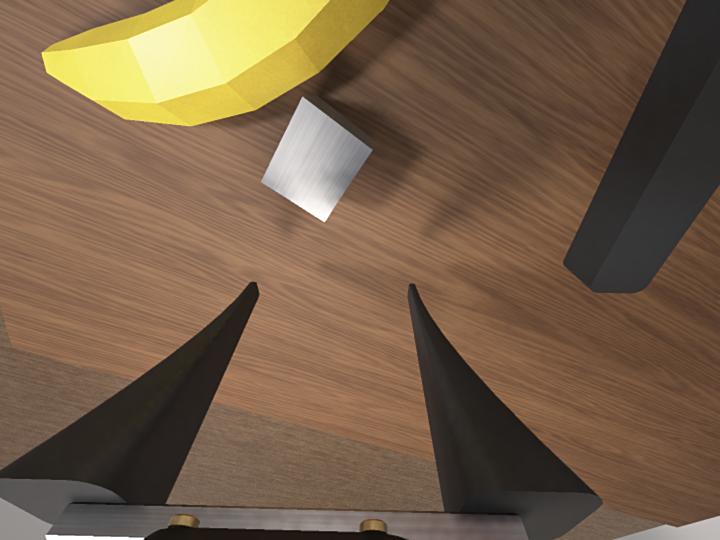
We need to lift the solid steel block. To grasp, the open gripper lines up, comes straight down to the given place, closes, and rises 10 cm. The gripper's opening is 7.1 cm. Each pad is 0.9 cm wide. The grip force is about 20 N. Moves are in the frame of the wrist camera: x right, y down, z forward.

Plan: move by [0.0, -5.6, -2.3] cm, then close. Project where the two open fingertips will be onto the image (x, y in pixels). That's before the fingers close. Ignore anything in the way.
[237, 149] and [418, 150]

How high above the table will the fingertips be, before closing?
2.1 cm

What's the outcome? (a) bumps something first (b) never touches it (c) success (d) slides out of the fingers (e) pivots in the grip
c

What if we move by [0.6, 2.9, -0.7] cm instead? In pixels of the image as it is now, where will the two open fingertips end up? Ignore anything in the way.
[265, 354] and [424, 356]

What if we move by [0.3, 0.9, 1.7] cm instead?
[276, 302] and [408, 303]

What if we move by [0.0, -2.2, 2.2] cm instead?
[272, 245] and [401, 246]

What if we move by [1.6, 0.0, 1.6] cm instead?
[298, 286] and [432, 287]

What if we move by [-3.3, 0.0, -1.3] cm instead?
[171, 290] and [336, 292]

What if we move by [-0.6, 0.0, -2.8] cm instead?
[215, 293] and [406, 295]

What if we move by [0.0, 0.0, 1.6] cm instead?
[269, 286] and [402, 287]
